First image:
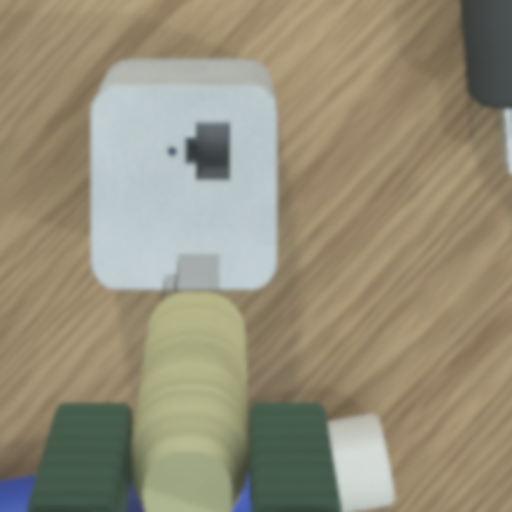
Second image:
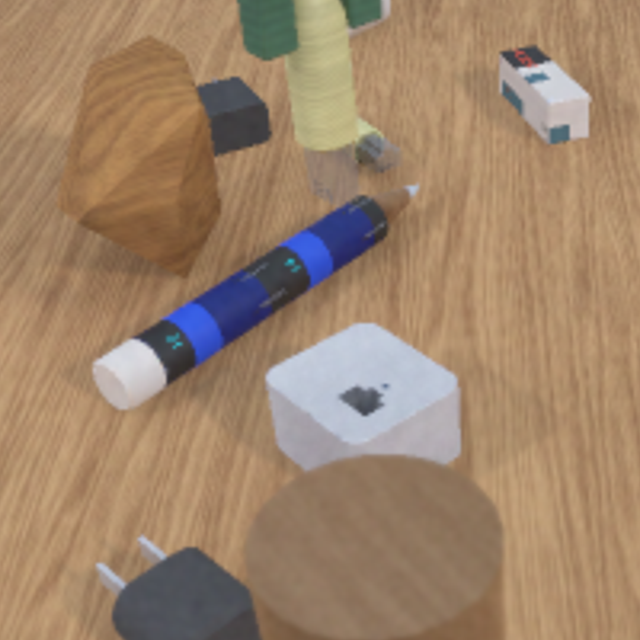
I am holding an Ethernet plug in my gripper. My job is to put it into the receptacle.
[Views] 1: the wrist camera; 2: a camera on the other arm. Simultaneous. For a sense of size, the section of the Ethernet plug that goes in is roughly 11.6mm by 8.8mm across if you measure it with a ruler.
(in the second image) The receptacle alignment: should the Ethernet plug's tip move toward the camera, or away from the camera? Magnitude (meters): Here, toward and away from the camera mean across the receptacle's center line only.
Toward, 0.0036 m
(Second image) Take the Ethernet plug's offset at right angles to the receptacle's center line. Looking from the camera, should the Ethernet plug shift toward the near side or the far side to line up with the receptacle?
Near side
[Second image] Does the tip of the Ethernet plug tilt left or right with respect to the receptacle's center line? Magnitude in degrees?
Right, 1°
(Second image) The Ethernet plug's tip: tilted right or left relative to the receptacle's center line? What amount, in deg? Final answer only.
Right, 1°
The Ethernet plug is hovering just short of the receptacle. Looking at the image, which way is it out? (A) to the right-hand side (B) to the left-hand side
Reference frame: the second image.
B
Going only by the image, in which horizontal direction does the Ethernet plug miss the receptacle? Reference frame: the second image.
Leftward
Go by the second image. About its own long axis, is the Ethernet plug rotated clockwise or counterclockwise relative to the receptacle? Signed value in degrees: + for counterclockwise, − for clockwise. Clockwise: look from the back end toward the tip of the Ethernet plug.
0
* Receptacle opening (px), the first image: (212, 151)
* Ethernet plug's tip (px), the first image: (199, 289)
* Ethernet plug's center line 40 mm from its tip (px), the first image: (190, 442)
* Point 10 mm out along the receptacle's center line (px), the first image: (212, 165)
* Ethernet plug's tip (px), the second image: (335, 195)
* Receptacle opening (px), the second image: (361, 400)
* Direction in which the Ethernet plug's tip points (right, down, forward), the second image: [0.08, 0.77, 0.63]
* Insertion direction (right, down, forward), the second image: [0.06, 0.76, 0.65]
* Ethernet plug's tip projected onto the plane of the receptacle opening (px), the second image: (356, 392)
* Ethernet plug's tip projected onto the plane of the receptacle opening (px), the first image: (206, 167)
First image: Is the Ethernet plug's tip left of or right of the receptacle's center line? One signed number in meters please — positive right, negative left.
-0.0011
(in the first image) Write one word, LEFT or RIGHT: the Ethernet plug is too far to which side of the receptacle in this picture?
LEFT
